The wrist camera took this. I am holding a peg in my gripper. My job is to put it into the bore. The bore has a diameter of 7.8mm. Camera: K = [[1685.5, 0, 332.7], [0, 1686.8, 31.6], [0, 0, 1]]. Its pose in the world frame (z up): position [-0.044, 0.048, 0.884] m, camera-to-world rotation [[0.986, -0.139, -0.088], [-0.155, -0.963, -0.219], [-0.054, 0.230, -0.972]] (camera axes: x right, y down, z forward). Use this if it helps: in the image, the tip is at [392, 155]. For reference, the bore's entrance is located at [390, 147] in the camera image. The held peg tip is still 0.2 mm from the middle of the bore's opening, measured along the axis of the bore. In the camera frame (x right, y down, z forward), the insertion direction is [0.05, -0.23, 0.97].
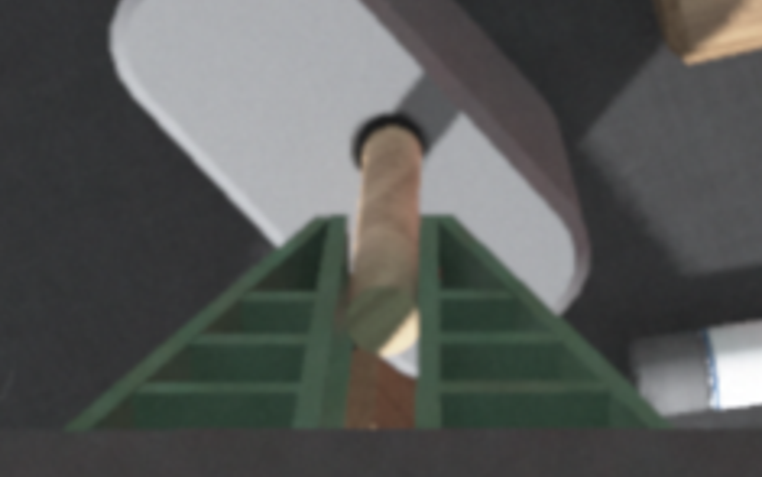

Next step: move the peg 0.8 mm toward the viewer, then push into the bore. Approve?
Yes. It's already straight, so go ahead.

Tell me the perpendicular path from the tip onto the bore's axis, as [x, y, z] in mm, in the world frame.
[-0.1, 0.8, 0.0]

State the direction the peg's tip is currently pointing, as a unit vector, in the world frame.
[0.00, 0.00, -1.00]

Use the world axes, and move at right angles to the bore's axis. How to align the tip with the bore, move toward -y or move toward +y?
+y

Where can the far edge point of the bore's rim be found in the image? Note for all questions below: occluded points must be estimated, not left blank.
[387, 181]

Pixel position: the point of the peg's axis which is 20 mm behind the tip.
[389, 215]

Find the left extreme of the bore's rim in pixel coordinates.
[354, 145]

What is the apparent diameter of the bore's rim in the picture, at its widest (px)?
71

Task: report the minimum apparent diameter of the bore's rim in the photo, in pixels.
67

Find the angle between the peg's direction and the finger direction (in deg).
0

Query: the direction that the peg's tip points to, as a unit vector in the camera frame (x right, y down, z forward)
[0.05, -0.23, 0.97]

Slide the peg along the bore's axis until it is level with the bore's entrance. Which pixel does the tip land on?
[392, 154]

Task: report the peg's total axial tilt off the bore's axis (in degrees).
0
